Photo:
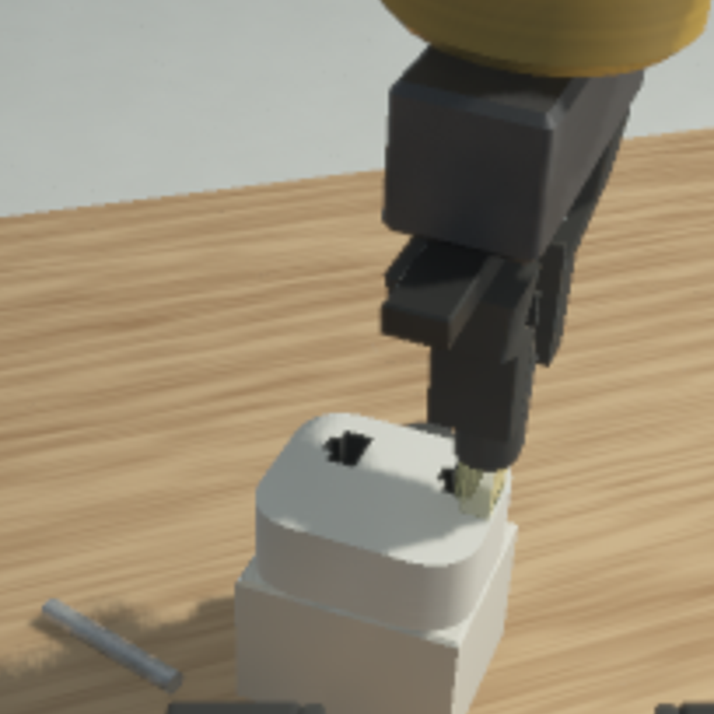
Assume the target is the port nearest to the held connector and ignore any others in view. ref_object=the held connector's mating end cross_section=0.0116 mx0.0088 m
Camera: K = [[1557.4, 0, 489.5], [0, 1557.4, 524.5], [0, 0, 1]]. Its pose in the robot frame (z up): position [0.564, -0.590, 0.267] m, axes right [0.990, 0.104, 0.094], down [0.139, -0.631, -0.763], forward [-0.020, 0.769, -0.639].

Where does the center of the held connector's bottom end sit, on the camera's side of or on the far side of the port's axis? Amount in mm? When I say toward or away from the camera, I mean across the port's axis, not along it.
7.1 mm to the camera's side
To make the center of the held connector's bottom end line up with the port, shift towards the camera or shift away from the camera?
away
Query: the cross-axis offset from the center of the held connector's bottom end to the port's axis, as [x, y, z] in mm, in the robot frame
[-4.7, 6.9, 0.0]
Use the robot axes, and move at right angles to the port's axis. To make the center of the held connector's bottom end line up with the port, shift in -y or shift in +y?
+y
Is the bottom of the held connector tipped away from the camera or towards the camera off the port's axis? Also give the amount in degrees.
2 deg away
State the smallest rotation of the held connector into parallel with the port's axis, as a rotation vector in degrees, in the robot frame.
[-2, 0, 0]
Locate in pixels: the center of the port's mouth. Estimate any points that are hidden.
[464, 479]
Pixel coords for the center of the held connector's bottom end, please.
[481, 500]
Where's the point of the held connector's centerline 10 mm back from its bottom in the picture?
[486, 465]
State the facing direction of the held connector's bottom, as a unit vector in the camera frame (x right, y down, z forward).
[-0.10, 0.74, 0.67]
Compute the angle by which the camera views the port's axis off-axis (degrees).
52
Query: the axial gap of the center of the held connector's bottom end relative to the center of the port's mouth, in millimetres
0.4
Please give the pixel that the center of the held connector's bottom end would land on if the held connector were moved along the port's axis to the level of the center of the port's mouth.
[481, 501]
